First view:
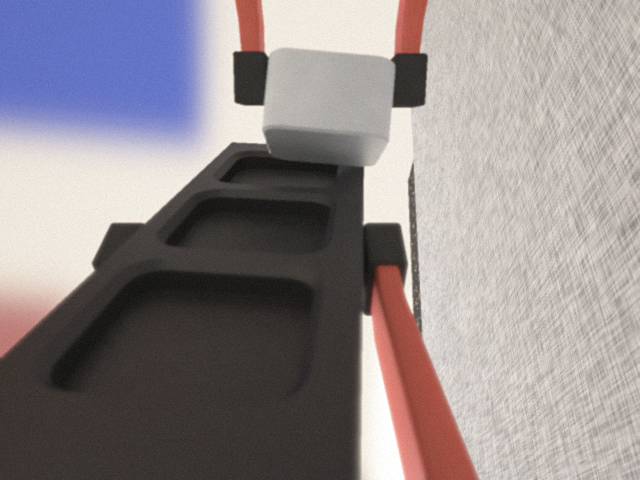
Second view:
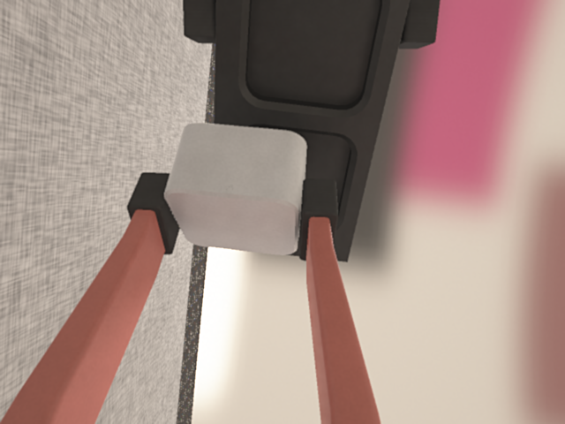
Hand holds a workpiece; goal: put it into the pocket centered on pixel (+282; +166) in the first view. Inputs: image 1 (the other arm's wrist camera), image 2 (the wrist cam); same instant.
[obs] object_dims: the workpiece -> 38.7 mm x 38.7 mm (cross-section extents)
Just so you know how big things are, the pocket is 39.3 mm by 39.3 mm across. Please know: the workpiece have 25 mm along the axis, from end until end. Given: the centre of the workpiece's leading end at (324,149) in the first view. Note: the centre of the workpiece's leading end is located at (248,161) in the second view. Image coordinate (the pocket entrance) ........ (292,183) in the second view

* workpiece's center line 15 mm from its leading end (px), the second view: (240,200)
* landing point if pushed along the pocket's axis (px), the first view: (323,178)
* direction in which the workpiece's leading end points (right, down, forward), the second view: [0.12, -0.88, 0.46]
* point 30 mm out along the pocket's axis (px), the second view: (288,230)
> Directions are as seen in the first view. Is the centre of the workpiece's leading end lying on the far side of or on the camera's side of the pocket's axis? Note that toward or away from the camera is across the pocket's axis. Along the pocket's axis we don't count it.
camera's side
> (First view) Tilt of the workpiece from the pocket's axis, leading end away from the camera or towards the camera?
towards
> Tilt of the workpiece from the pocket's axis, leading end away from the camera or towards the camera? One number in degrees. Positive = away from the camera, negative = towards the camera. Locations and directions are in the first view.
-29
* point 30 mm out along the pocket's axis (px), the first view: (281,79)
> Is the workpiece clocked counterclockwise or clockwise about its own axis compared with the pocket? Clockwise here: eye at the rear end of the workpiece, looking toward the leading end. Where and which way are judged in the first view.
counterclockwise
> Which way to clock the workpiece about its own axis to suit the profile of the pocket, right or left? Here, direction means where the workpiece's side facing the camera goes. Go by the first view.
left
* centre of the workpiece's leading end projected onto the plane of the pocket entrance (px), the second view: (251,149)
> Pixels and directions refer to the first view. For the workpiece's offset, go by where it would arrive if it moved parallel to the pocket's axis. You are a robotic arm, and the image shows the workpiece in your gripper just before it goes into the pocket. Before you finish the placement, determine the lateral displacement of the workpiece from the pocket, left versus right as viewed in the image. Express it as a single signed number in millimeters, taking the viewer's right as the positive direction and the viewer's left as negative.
+14 mm
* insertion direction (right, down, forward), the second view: [0.06, -0.54, 0.84]
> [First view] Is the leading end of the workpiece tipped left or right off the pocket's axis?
left
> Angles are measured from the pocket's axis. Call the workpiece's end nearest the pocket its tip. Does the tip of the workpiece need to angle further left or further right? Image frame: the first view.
Further right
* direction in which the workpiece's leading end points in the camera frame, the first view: [-0.09, 0.99, -0.09]
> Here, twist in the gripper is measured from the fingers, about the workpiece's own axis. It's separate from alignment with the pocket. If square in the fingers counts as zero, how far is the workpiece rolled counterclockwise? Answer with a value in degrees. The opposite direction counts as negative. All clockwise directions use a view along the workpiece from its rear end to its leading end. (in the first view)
1
